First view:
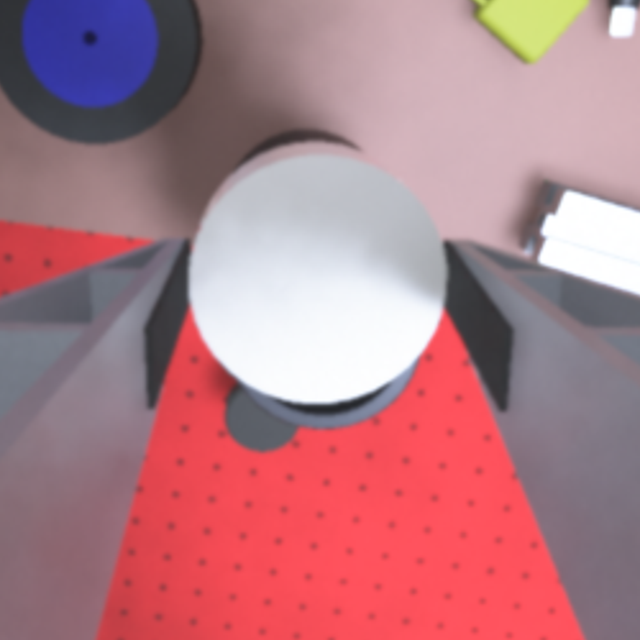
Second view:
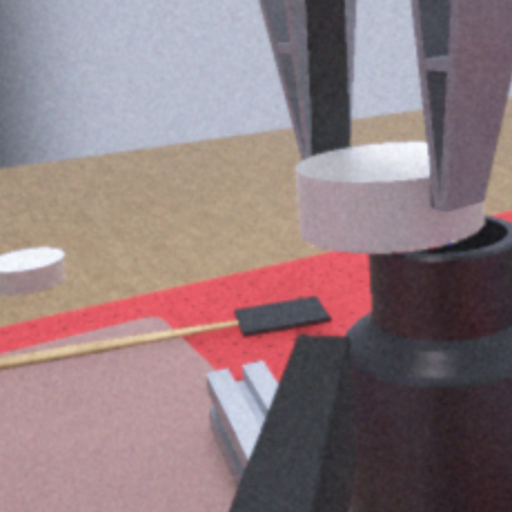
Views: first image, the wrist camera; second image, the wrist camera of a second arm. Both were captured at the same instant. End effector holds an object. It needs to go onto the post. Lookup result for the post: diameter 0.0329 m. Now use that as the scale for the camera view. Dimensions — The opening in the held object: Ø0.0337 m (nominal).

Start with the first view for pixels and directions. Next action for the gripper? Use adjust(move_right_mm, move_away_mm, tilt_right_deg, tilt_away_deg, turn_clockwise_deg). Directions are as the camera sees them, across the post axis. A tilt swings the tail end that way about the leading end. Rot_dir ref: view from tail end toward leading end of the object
adjust(0.0, 16.0, -1, 0, 0)
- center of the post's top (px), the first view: [324, 342]
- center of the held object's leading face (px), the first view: [312, 259]
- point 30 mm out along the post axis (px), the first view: [336, 420]
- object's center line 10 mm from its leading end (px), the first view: [316, 277]
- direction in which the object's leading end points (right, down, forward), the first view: [-0.01, -0.29, 0.96]
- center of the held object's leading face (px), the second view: [392, 225]
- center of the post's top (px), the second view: [444, 233]
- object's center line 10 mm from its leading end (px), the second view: [390, 176]
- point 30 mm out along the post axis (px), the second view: [439, 93]
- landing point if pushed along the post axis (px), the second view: [394, 253]
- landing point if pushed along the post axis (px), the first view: [311, 250]
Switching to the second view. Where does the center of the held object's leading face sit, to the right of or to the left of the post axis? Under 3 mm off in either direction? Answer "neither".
left
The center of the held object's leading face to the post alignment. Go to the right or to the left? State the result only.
right
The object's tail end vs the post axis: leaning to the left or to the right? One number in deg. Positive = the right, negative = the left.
-1
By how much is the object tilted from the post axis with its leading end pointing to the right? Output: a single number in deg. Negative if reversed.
1
